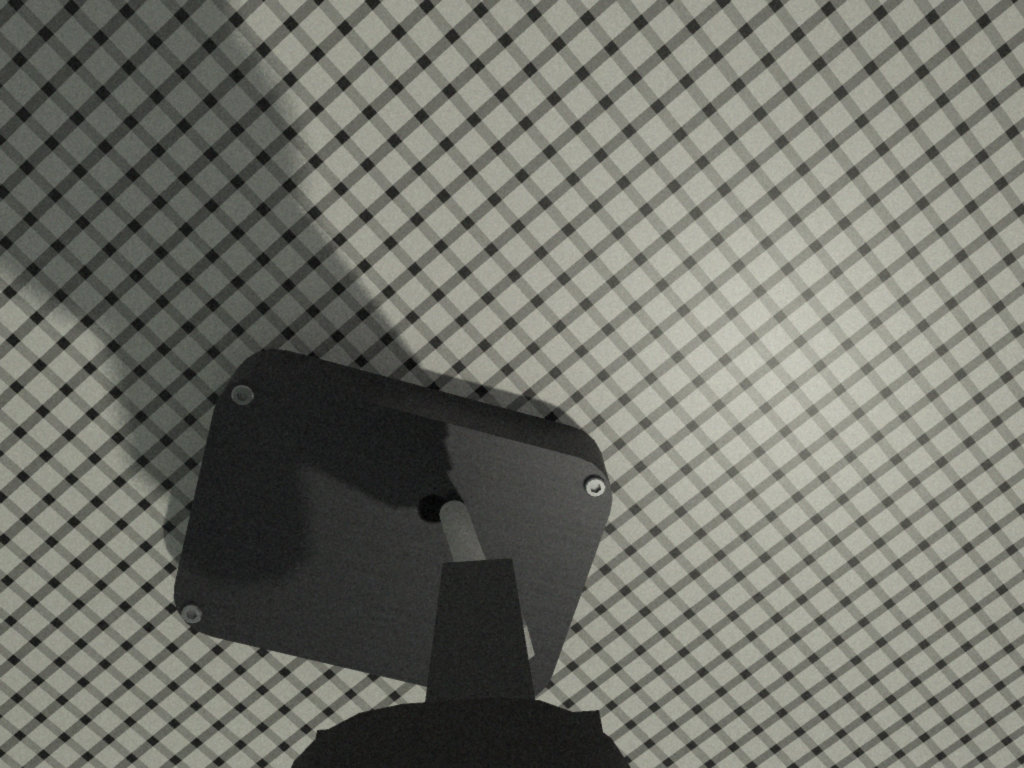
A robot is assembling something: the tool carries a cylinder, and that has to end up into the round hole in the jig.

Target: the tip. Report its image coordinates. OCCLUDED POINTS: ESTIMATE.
(453, 512)

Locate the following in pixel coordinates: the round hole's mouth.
(433, 509)

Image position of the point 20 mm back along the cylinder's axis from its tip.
(468, 555)

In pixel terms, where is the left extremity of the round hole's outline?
(418, 508)

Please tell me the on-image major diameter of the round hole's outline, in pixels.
30 px

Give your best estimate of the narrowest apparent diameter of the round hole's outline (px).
27 px

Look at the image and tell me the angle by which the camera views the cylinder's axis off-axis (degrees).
29 degrees

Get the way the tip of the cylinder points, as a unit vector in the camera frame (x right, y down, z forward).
[-0.20, -0.35, 0.91]

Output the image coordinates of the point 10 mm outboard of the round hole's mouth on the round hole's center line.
(431, 529)

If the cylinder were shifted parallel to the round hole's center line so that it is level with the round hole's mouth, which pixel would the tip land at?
(453, 509)

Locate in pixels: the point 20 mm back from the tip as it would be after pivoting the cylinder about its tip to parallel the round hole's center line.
(451, 553)

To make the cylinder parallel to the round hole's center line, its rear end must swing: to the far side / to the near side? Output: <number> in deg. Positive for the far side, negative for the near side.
-1

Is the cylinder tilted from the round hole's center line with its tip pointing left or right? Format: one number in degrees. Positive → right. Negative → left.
-10

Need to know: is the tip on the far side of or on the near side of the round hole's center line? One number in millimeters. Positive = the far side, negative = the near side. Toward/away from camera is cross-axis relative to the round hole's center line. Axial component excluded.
-0.3
